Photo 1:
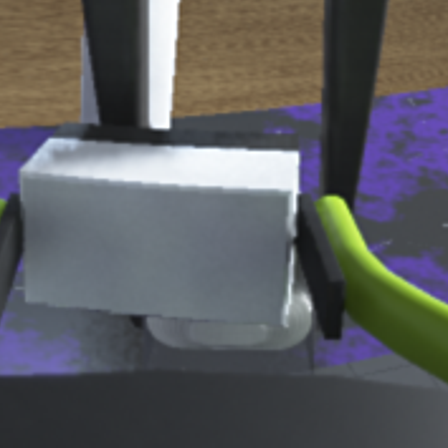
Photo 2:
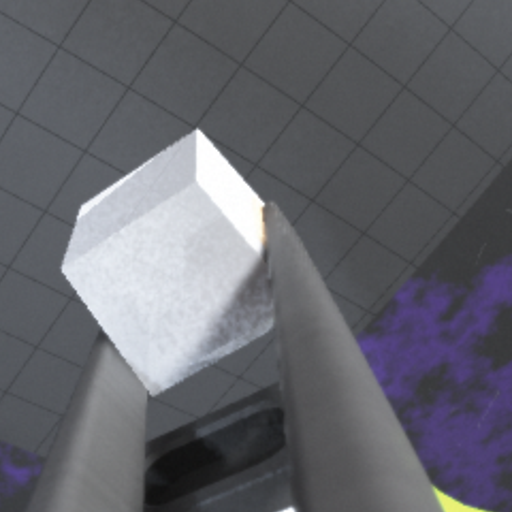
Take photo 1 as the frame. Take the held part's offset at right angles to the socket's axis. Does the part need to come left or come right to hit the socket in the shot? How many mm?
Left, 14.7 mm
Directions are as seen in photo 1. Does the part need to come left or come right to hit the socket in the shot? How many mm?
Left, 14.7 mm
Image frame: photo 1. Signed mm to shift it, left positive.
14.7 mm
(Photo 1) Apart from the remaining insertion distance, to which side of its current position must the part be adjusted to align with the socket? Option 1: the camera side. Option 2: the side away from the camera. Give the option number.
1
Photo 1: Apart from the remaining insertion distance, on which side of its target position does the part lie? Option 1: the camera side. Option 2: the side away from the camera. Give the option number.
2
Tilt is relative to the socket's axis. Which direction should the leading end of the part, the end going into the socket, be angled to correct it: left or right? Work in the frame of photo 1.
left
